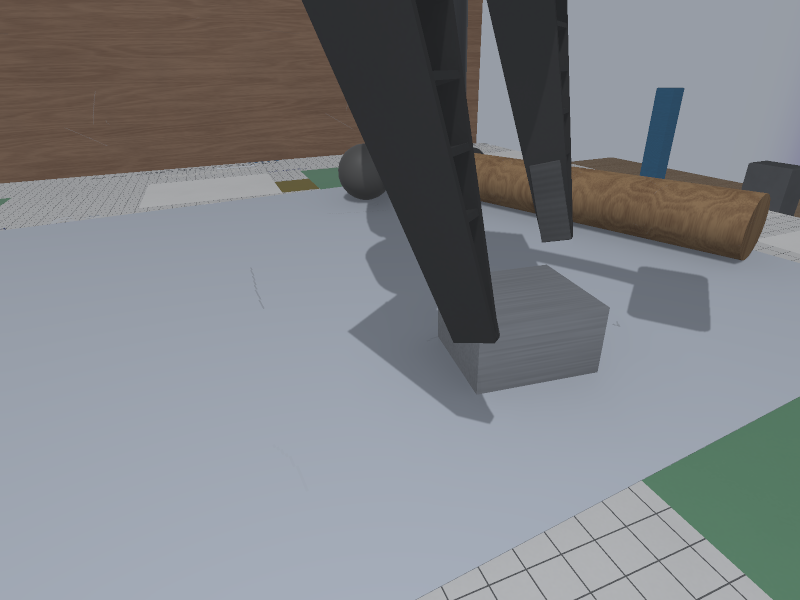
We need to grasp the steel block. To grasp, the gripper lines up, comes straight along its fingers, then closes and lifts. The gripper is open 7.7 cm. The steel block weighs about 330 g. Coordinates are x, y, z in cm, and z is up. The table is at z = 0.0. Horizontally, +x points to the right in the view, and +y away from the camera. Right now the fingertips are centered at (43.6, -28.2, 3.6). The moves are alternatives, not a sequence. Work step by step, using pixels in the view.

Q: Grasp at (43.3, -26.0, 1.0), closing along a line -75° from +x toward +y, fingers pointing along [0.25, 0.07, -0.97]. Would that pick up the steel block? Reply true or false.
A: Open fingertips: (458, 278) and (553, 376)
Their height above the table: 1.0 cm
Way in: clear.
The fingers overlap it by 1.6 cm from their tips.
Width at the pads: 3.7 cm
Once gripped, the pads press on it head-on.
Weight: about 330 g
Center of mass: (514, 323)
The pads can hold that.
Answer: true

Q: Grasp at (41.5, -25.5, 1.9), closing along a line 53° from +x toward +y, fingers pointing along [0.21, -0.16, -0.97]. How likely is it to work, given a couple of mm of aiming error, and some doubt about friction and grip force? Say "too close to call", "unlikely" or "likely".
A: Open fingertips: (384, 337) and (496, 261)
Their height above the table: 1.9 cm
Way in: clear.
The fingers overlap it by 0.6 cm from their tips.
They meet a corner or a slope.
That's too steep for friction to hold.
Answer: unlikely

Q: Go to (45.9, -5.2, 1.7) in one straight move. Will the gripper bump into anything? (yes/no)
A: Path of the gripper's tip: (525, 278) to (482, 179)
Height above the table: 3.6 cm to 1.7 cm
After 16.0 cm, a finger hits the rod at (517, 180).
Answer: yes

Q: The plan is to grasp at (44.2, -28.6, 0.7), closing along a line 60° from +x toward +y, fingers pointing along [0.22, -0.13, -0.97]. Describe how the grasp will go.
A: Open fingertips: (502, 439) and (567, 315)
Their height above the table: 0.7 cm
Way in: a finger hits the steel block at (546, 269).
Answer: A finger hits the steel block on the way in.

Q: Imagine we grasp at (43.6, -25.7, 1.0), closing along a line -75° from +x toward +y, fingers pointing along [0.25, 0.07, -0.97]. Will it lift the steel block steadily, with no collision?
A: Open fingertips: (466, 276) and (563, 371)
Their height above the table: 1.0 cm
Way in: clear.
The fingers overlap it by 1.6 cm from their tips.
Width at the pads: 3.8 cm
Once gripped, the pads press on it head-on.
Weight: about 330 g
Center of mass: (514, 323)
The pads can hold that.
Answer: Yes.
